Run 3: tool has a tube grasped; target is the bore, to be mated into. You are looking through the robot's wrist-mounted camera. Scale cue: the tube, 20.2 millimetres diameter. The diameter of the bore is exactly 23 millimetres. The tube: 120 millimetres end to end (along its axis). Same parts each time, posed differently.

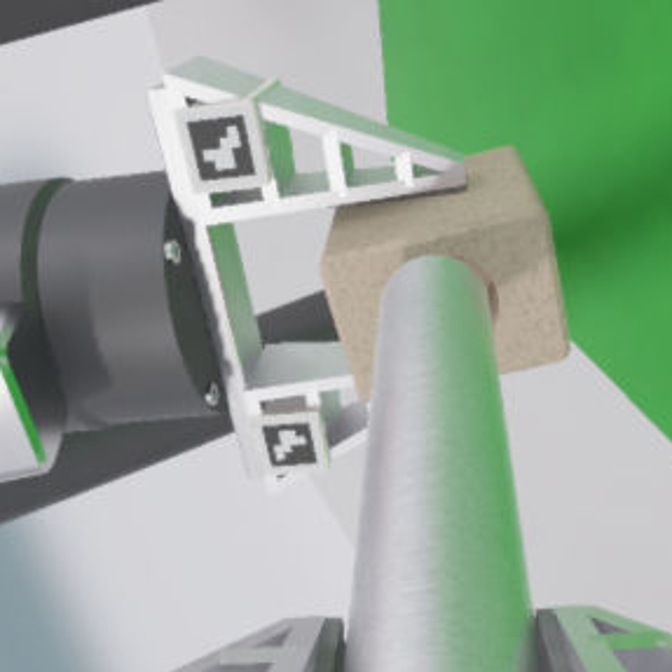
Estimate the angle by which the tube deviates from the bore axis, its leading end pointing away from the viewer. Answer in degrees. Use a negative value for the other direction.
-3
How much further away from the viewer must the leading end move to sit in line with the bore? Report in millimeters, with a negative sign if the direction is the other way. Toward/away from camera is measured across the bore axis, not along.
6.3
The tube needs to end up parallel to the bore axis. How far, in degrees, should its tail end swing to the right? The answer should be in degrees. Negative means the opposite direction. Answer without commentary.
1
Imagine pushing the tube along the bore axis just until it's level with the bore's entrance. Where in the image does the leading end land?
[432, 279]

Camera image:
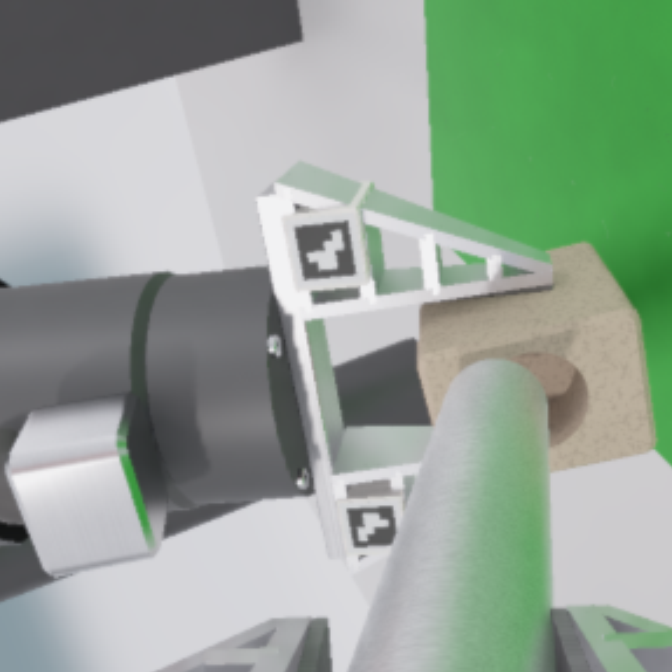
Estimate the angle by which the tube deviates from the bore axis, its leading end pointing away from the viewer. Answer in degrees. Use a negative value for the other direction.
9
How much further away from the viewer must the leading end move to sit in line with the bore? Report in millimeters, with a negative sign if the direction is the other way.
7.1
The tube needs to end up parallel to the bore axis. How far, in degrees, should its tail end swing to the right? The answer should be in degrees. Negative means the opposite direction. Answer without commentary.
5
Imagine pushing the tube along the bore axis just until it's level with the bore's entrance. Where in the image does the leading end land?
[491, 381]

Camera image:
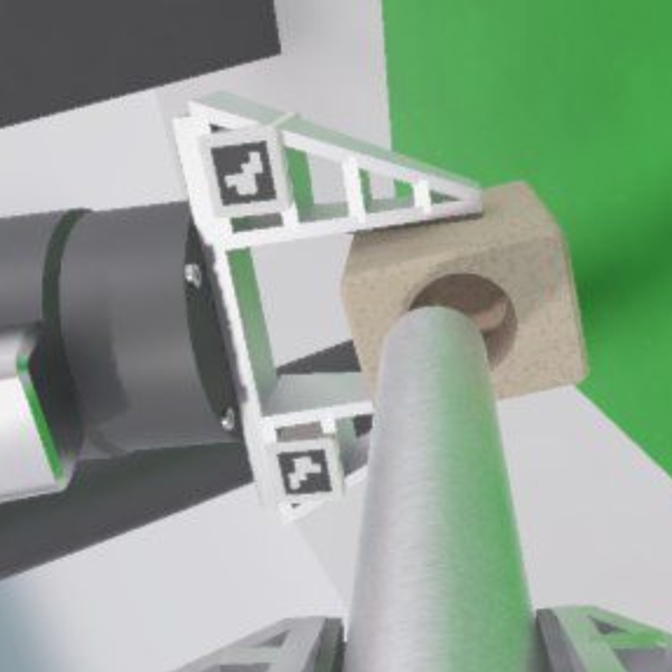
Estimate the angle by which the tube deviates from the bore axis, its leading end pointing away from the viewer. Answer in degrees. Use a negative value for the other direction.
-1
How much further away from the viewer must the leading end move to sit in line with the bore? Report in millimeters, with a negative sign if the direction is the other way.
-0.5
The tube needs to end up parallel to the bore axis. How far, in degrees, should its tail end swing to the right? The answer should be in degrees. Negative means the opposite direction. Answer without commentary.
1
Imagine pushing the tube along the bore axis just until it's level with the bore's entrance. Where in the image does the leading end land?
[432, 334]

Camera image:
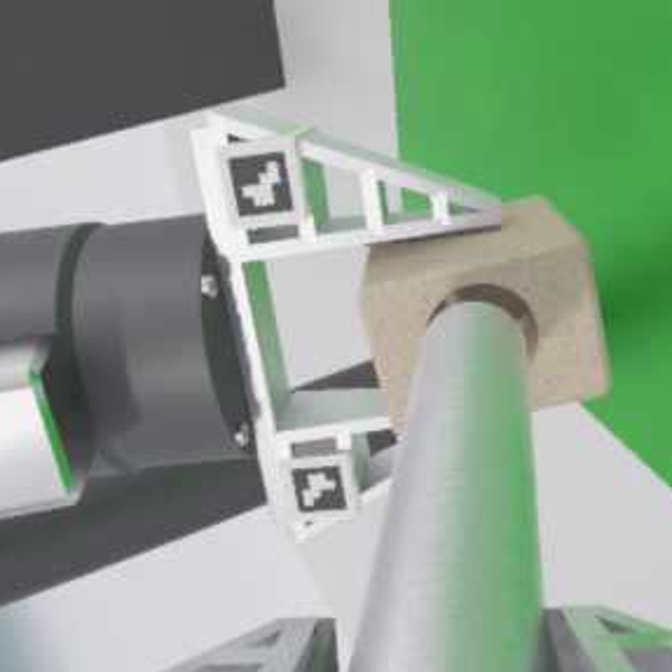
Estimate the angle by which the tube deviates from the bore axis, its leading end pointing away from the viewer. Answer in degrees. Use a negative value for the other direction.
-2
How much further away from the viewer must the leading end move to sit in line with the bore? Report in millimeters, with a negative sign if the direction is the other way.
1.0
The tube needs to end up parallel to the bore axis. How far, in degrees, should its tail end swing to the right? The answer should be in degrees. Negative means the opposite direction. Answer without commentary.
6
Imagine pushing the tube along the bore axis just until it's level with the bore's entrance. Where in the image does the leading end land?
[470, 337]

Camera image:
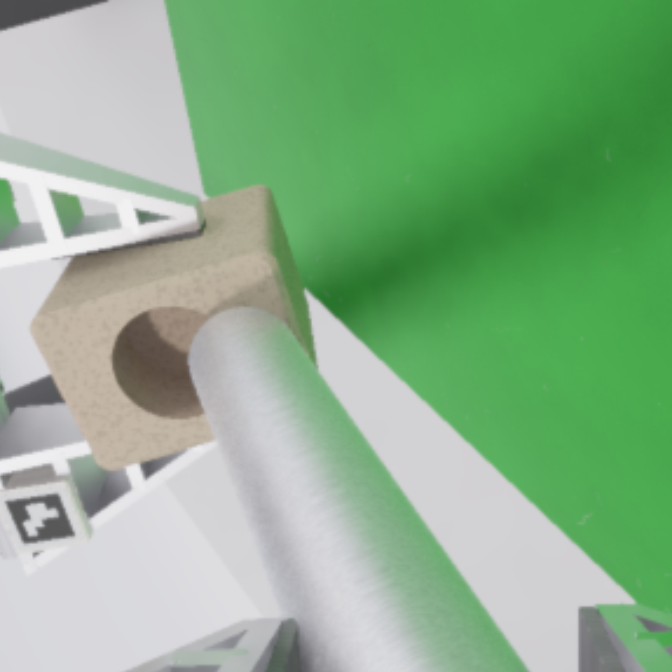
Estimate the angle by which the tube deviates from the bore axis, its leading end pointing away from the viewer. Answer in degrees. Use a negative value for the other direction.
3
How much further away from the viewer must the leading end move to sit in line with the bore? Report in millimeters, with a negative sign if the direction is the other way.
4.5
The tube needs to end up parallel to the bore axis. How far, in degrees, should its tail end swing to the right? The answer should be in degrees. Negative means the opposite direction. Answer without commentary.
-11
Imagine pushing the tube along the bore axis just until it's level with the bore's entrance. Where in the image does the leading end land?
[244, 351]
